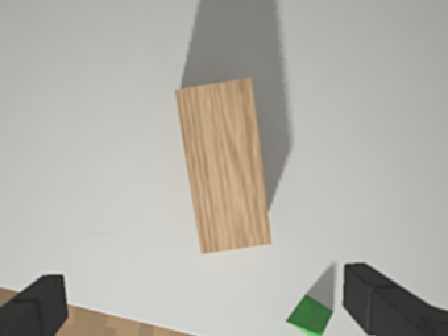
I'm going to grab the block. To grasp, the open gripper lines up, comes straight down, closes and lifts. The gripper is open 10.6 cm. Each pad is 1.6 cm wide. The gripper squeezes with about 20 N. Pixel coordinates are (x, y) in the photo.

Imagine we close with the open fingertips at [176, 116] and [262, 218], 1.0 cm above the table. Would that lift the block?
No.
